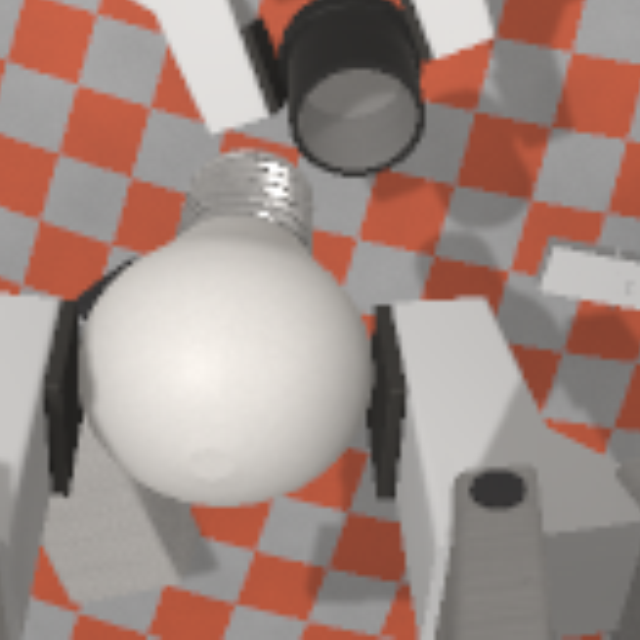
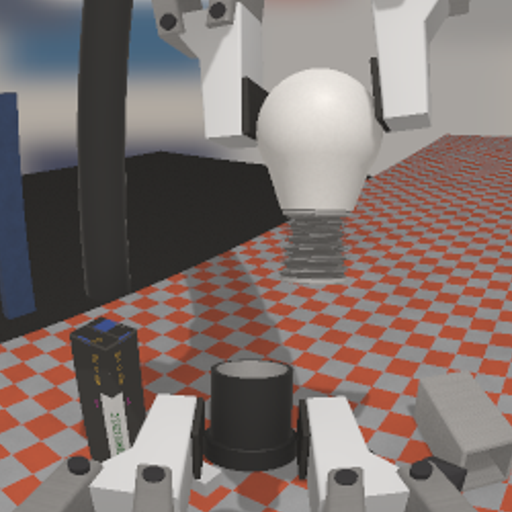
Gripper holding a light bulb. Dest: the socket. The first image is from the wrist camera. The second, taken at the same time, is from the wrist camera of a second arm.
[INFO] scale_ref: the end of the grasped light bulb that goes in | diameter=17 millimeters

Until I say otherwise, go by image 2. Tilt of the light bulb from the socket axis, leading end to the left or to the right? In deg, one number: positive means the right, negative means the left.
-3
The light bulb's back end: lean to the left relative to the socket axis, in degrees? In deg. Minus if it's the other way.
-3
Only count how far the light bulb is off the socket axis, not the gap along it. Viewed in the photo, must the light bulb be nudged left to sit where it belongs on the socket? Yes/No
Yes
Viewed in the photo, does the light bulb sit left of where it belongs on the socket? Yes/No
No
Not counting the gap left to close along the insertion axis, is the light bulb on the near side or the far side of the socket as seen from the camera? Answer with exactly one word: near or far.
near
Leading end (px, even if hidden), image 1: [250, 199]
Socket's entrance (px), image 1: [357, 120]
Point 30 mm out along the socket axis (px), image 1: [371, 230]
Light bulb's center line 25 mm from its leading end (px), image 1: [234, 310]
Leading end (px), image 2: [313, 281]
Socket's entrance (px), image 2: [252, 368]
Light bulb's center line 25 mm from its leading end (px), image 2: [318, 177]
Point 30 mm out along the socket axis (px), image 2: [254, 252]
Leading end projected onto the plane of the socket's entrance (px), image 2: [311, 374]
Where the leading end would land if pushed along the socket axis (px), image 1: [254, 117]
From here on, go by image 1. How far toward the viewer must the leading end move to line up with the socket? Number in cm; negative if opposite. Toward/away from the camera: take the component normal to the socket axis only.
-0.1
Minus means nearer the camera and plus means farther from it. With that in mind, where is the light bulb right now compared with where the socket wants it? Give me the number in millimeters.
-1 mm
